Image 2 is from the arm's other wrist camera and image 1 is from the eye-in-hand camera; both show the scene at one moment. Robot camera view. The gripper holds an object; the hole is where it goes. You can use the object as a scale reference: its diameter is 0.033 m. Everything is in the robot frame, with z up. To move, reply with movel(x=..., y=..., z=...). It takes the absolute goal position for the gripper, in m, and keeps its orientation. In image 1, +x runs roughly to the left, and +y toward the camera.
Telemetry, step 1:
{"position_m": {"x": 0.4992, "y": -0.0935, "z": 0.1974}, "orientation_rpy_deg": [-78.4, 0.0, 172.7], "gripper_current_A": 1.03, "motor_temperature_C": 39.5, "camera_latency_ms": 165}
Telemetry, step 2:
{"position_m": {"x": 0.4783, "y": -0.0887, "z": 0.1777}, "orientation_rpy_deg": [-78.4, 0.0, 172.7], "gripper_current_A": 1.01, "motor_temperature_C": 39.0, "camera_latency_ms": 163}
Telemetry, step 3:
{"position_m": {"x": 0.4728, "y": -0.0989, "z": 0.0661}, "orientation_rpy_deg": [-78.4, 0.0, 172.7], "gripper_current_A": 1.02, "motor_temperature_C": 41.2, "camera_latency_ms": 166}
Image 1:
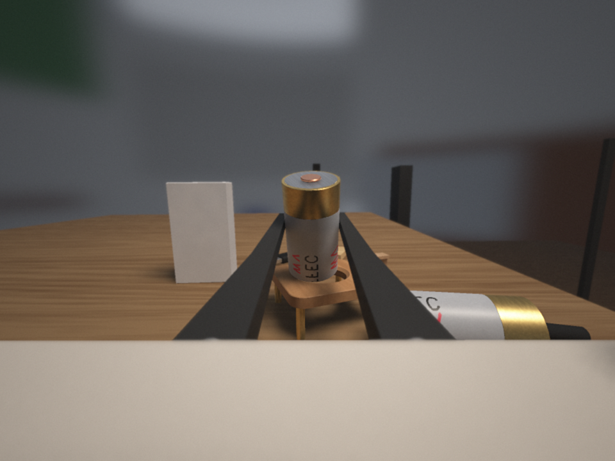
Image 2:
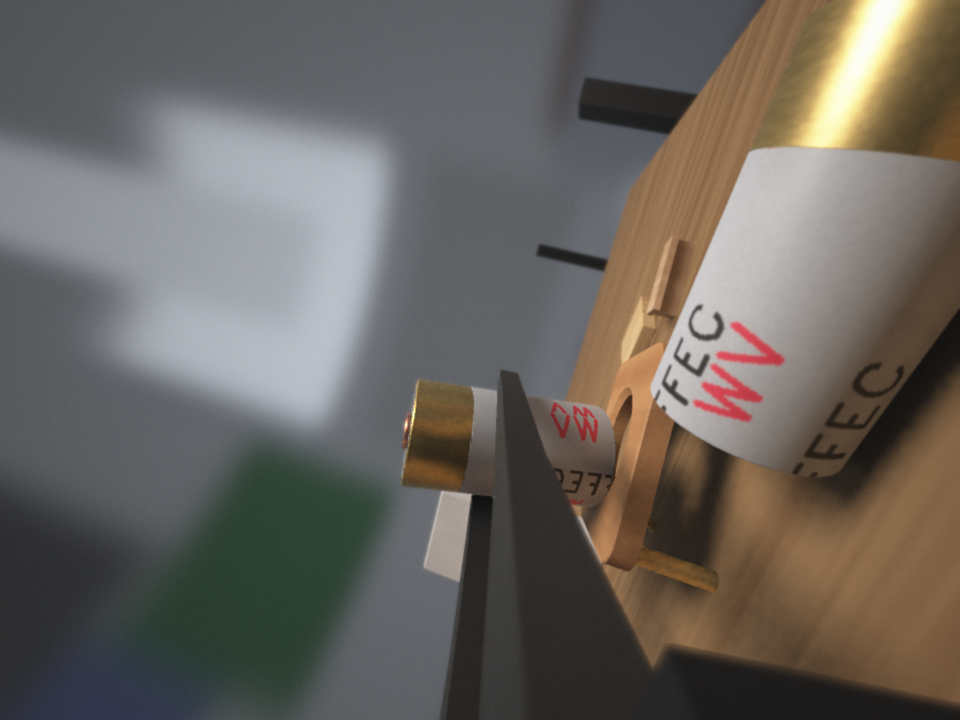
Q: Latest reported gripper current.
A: 1.02 A

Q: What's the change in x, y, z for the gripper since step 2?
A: {"x": -0.0055, "y": -0.0102, "z": -0.1116}
